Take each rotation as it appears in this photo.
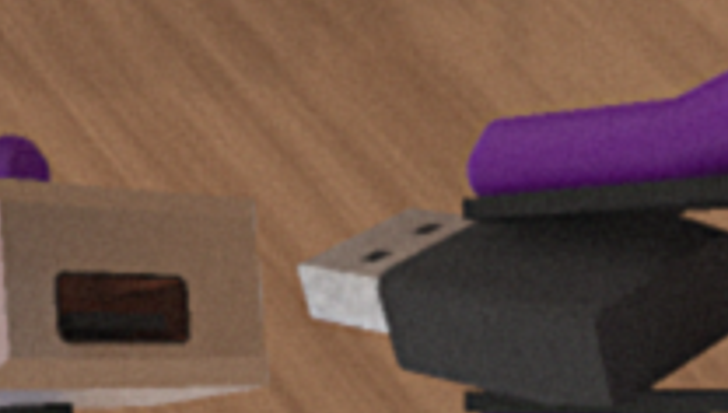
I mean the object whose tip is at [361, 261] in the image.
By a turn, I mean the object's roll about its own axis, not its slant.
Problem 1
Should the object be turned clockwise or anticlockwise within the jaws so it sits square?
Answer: clockwise

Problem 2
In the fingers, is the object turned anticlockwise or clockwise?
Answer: anticlockwise
